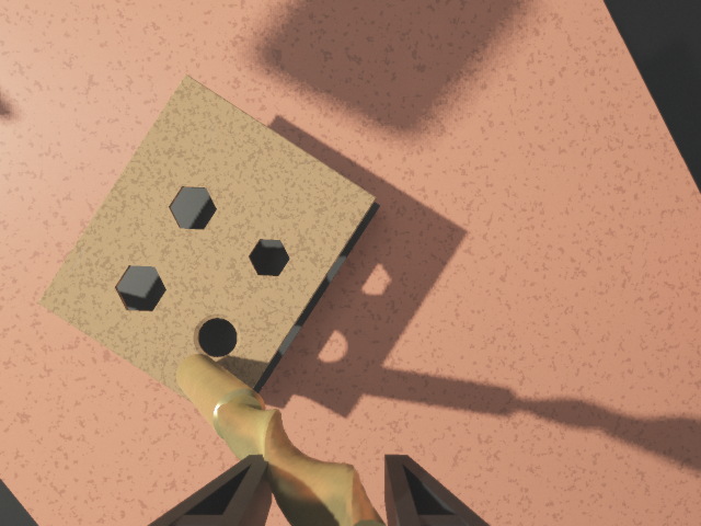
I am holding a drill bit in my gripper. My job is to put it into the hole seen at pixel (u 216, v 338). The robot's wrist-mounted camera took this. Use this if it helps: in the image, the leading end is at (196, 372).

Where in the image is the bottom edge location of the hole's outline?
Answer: (216, 357)
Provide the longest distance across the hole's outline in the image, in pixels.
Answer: 40 px
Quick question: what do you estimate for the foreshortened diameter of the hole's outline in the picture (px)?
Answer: 39 px
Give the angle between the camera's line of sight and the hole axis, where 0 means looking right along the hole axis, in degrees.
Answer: 17.4°
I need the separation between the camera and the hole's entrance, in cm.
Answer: 16.9 cm
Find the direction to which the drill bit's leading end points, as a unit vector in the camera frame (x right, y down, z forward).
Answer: [-0.49, -0.01, 0.87]
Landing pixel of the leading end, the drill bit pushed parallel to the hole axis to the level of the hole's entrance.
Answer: (202, 368)
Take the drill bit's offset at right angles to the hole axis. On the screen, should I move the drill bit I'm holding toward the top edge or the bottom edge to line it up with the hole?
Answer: top
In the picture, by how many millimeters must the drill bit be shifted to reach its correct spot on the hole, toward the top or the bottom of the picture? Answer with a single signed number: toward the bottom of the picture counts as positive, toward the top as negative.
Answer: -10 mm
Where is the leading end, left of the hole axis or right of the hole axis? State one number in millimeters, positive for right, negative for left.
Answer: -5
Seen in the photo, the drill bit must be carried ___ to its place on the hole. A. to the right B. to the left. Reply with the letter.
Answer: A
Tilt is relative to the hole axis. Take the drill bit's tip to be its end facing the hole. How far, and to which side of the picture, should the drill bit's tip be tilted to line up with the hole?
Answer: 29.5° to the right
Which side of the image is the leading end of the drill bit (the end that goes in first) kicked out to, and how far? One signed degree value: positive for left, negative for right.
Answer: 29.5°
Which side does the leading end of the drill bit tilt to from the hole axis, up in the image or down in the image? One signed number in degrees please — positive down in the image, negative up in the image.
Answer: -0.9
